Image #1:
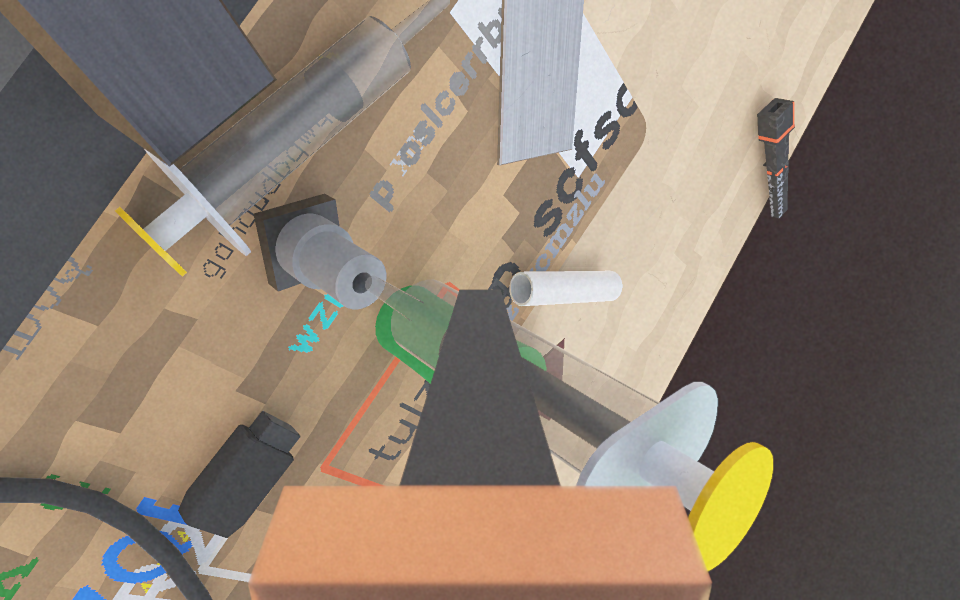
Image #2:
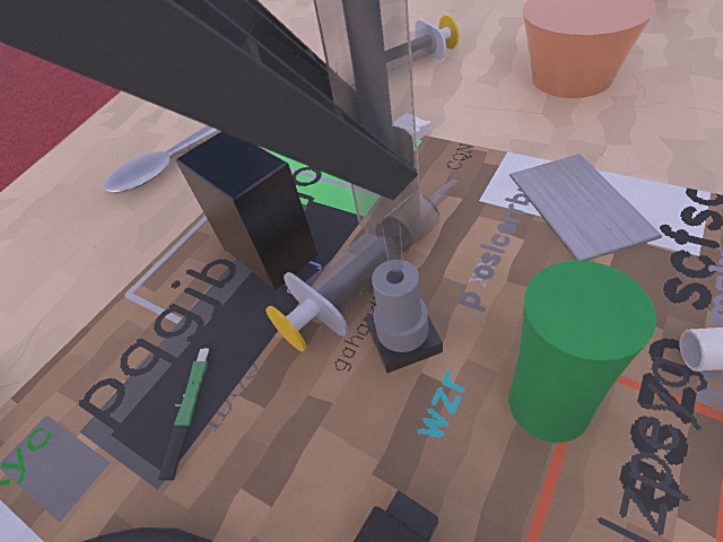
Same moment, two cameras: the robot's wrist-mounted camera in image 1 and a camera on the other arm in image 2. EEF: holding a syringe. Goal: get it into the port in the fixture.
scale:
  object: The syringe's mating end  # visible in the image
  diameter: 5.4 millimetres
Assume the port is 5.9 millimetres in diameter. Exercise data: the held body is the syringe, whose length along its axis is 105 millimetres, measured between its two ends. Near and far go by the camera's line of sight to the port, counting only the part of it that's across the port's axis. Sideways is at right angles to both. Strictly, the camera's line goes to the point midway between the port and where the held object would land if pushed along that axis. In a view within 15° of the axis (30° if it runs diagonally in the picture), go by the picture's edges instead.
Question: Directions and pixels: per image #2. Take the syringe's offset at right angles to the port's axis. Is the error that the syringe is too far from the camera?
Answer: Yes
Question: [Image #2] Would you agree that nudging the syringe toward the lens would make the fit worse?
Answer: No
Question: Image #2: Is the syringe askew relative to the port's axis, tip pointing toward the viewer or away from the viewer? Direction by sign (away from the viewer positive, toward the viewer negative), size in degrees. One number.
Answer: -1.1
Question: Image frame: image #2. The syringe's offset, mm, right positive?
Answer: 1 mm
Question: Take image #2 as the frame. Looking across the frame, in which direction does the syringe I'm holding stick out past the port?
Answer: To the right.
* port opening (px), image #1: [362, 282]
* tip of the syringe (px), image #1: [372, 283]
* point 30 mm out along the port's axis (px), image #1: [429, 328]
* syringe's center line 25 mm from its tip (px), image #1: [428, 319]
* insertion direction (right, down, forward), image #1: [-0.63, -0.36, 0.69]
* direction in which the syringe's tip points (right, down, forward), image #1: [-0.63, -0.35, 0.69]
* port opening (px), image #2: [395, 276]
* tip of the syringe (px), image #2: [396, 267]
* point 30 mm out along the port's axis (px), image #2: [385, 208]
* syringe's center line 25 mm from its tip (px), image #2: [388, 208]
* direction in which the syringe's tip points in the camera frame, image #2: [0.14, 0.65, 0.75]
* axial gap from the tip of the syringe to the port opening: 3 mm
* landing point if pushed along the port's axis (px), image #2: [397, 273]
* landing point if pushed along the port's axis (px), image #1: [365, 279]
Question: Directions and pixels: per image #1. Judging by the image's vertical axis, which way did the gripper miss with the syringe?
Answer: Up
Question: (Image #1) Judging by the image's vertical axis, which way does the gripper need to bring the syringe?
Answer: Down
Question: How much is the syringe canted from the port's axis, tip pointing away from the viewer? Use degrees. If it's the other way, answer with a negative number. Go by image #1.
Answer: 0.7
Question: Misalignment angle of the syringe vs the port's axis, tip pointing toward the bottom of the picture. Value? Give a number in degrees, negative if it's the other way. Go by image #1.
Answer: 0.9
